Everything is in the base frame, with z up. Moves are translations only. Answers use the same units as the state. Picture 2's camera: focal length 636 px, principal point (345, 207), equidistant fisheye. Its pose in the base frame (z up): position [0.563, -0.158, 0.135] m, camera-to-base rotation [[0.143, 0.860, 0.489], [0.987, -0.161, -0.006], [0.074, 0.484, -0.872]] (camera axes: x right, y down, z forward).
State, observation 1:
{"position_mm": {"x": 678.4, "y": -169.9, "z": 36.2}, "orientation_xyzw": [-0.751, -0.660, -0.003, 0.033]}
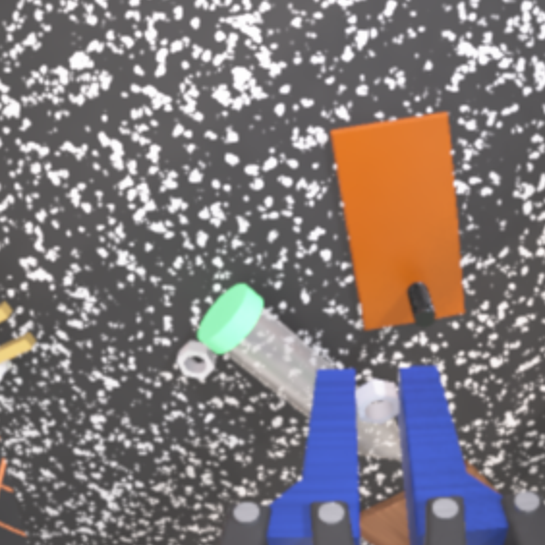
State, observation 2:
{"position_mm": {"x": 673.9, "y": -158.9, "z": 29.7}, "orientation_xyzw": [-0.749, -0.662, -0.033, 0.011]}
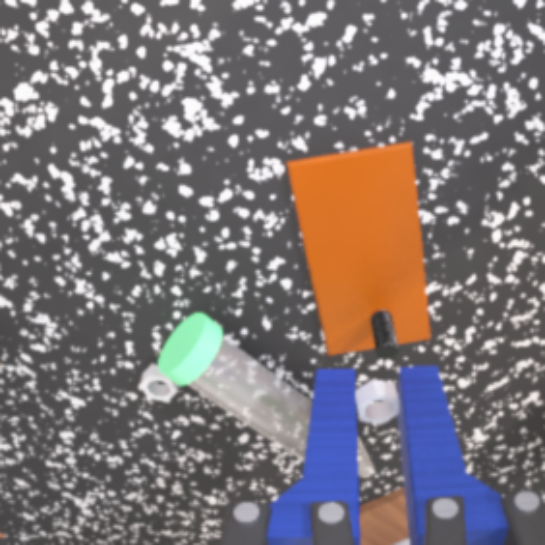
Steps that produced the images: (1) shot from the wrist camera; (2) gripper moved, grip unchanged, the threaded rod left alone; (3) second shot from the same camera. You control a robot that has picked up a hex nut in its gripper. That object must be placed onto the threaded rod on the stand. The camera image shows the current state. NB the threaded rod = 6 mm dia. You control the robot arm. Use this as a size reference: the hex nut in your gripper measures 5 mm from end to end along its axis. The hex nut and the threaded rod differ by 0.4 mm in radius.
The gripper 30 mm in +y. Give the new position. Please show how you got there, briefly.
Now at {"x": 673.9, "y": -158.9, "z": 29.7}
Move by {"x": 0.0, "y": 30.0, "z": 0.0}
x: 673.9 + 0.0 = 673.9
y: -158.9 + 30.0 = -128.9
z: 29.7 + 0.0 = 29.7
Answer: {"x": 673.9, "y": -128.9, "z": 29.7}
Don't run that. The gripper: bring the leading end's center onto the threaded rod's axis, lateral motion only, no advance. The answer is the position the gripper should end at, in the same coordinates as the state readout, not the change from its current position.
{"x": 672.3, "y": -154.2, "z": 29.7}
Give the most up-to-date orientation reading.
[-0.749, -0.662, -0.033, 0.011]
